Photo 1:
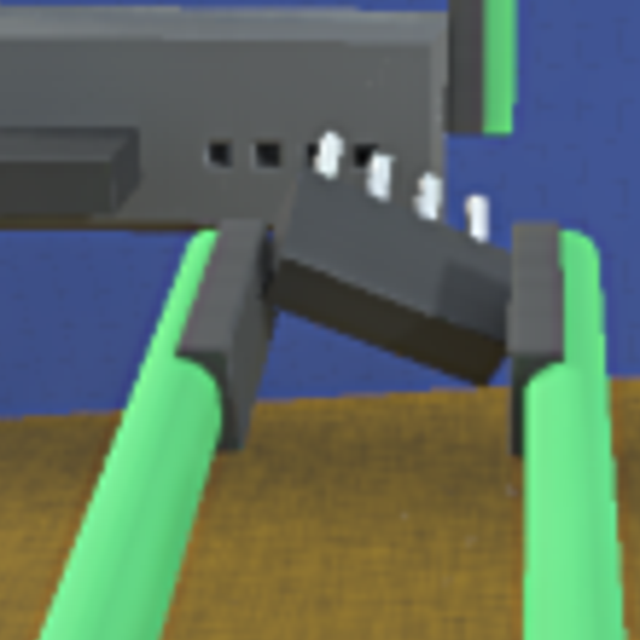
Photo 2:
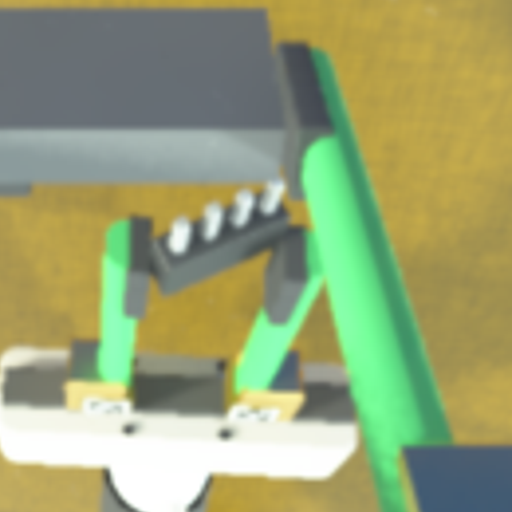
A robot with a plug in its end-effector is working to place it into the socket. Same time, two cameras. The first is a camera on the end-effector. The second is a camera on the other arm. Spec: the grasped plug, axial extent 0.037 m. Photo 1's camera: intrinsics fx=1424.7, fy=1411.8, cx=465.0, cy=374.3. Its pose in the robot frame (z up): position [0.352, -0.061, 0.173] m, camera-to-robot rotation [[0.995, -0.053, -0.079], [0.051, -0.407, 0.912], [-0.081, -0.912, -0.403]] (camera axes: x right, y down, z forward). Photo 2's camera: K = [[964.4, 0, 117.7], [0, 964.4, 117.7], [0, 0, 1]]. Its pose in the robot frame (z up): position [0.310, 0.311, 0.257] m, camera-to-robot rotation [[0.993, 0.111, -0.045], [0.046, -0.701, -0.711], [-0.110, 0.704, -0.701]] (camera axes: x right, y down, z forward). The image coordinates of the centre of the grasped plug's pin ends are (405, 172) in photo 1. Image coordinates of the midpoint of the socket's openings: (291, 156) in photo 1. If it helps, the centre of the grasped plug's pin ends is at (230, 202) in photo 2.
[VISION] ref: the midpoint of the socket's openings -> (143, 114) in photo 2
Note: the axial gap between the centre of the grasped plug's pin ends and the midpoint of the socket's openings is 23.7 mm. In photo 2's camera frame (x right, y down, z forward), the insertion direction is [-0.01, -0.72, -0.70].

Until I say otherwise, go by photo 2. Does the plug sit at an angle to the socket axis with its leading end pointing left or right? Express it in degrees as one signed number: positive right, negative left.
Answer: 3

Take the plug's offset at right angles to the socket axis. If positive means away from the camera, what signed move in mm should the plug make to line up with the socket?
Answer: +2.2 mm

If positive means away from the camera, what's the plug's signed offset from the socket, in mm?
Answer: -2.2 mm

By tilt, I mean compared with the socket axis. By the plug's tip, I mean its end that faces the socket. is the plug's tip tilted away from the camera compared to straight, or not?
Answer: no

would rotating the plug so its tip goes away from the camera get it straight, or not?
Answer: yes

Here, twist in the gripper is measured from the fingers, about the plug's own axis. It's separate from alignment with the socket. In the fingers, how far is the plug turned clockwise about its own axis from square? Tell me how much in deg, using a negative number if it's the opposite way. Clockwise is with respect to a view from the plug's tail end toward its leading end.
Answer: 27

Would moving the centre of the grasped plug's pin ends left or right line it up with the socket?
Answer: Left

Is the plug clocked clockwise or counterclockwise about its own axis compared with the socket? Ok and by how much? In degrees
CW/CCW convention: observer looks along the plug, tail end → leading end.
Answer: 26° clockwise

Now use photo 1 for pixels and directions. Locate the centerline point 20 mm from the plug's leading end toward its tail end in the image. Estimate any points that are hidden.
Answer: (396, 250)

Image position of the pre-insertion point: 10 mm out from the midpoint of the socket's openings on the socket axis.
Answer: (284, 172)

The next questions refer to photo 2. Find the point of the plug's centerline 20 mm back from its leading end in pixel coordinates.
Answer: (220, 234)

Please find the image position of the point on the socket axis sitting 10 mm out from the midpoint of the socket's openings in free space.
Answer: (142, 147)

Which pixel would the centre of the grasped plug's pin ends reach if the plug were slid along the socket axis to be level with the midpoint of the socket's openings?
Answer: (238, 127)

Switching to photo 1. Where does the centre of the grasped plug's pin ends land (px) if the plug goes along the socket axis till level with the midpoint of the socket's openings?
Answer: (409, 135)
